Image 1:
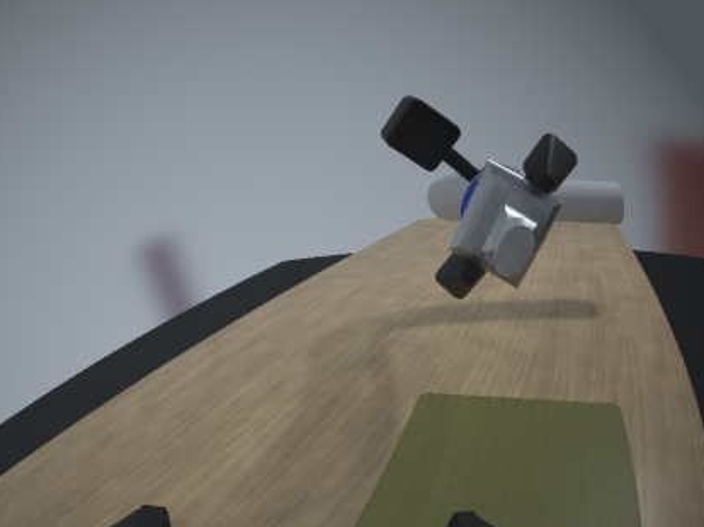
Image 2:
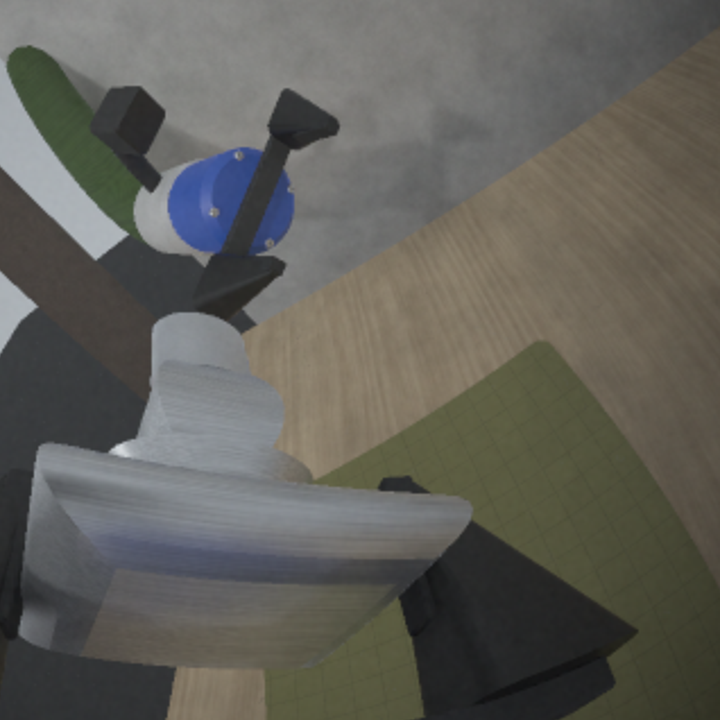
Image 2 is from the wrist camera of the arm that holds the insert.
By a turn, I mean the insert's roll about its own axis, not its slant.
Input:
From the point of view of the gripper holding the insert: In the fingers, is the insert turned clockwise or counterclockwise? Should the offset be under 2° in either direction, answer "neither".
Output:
clockwise

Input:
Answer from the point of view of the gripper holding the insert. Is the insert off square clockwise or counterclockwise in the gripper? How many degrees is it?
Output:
13° clockwise

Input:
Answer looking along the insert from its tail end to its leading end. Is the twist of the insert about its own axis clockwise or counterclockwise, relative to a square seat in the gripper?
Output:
clockwise

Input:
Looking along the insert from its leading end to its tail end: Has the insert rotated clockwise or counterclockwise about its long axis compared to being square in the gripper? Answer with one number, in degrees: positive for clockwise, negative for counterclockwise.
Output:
-13

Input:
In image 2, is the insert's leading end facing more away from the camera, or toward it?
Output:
away
